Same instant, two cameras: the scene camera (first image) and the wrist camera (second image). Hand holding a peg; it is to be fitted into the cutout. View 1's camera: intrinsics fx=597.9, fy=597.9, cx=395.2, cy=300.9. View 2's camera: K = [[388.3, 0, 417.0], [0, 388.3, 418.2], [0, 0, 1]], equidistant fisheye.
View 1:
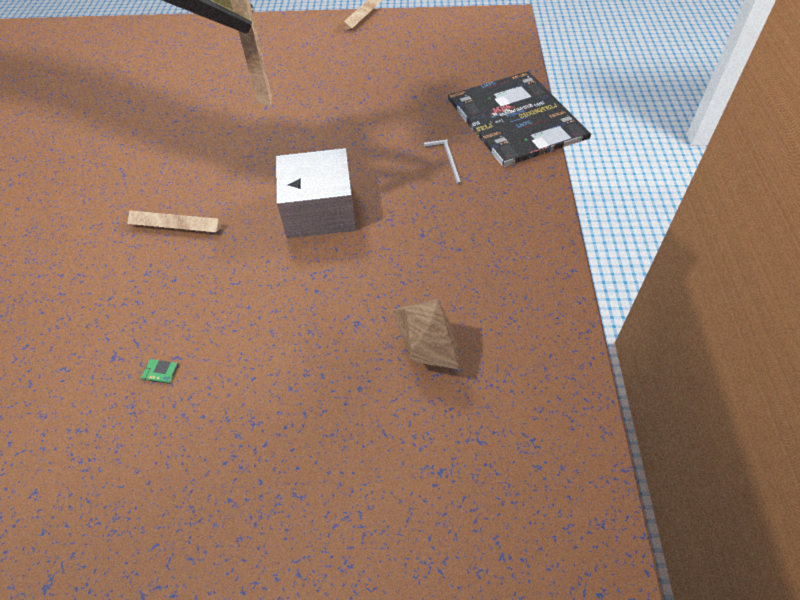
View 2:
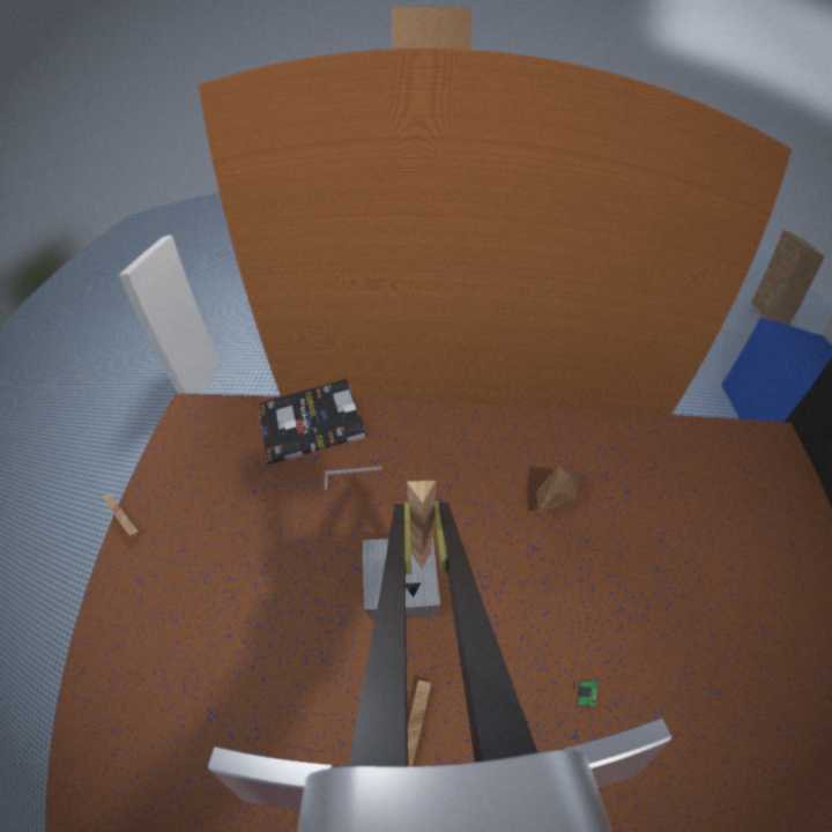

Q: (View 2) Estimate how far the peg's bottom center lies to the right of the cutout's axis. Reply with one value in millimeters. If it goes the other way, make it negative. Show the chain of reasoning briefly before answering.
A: Bottom at (421, 558), cutout at (412, 587)
Gap along the axis ≈ 78.9 mm
Pushed straight in, it lands at (421, 594)
Its miss has a component of 8.3 px to the right
Scale that way ≈ 1.36 px/mm
Offset = 8.3 / 1.36 = 6.1 mm
Final answer: +6.1
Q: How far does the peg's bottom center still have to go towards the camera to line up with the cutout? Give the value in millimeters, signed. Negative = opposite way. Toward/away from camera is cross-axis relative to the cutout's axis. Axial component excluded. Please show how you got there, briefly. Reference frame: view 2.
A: View 2: bottom at (421, 558), cutout at (412, 587)
View 1: bottom at (266, 102), cutout at (295, 184)
Let g be the gap along the axis, d the offset away from view 2's camera, and s the offset to the right in view 2
s ≈ 6.1 mm
In view 2 it looks 15.9 mm out along the axis: 0.27 g + 0.96 d - 0.04 s = 15.9
In view 1 it looks 56.2 mm out along the axis: 0.75 g - 0.12 d - 0.65 s = 56.2
Solving: g = 79.3 mm, d = -5.5 mm
Final answer: -5.5
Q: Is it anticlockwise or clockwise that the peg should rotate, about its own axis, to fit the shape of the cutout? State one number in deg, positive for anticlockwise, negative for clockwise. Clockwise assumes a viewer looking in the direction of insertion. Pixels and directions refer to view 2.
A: +2
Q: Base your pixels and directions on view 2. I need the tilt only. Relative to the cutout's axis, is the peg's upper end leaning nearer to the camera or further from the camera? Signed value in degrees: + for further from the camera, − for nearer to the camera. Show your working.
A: Bottom at (421, 558)
50 mm back along its center line: (421, 520)
If it were straight, that would be at (421, 520)
The difference has a component of 0.0 px nearer to the camera
At about 2.03 px/mm, that's 0.0 / 2.03 = 0.0 mm
Its upper end leans asin(0.0 / 50) = 0° that way
Final answer: 0
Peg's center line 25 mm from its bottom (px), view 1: (258, 68)
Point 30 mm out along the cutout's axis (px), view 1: (288, 153)
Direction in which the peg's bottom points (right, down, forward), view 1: [0.04, 0.60, 0.80]
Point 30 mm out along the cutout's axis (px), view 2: (411, 575)
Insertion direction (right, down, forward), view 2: [0.01, 0.65, 0.76]
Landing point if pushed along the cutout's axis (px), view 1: (288, 190)
